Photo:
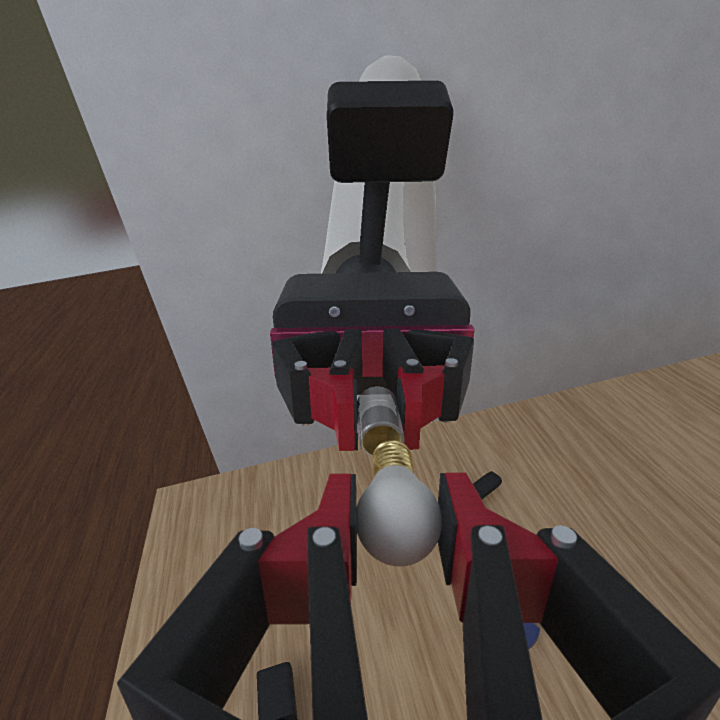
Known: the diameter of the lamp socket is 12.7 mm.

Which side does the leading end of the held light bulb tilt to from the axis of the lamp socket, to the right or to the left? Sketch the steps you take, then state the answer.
Leading end at [391, 455]
30 mm back along its center line: [399, 532]
If it were straight, that would be at [404, 533]
The difference has a component of 4.5 px to the left
At about 4.05 px/mm, that's 4.5 / 4.05 = 1.1 mm
Its rear end leans asin(1.1 / 30) = 2° that way, so its leading end points to the right
Final answer: right

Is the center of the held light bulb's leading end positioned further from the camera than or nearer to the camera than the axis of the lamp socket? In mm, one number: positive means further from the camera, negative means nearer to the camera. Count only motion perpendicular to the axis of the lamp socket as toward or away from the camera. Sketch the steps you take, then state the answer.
Leading end at [391, 455], lamp socket at [381, 441]
Gap along the axis ≈ 10.1 mm
Pushed straight in, it lands at [388, 435]
Its miss has a component of 4.8 px nearer to the camera
Scale that way ≈ 2.45 px/mm
Offset = 4.8 / 2.45 = 2.0 mm
Final answer: -2.0
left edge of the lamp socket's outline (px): [362, 444]
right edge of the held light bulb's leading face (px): [410, 453]
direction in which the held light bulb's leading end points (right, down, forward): [0.00, -0.44, 0.90]
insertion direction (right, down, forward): [-0.04, -0.45, 0.89]
